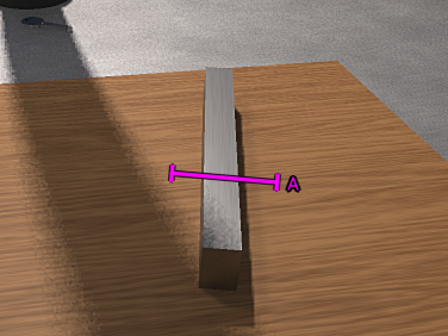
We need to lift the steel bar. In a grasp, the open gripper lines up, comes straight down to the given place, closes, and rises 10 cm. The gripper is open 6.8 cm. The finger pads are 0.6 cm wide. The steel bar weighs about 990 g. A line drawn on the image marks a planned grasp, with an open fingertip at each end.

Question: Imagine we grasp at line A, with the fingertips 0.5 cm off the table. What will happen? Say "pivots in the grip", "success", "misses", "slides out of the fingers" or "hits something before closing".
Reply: success
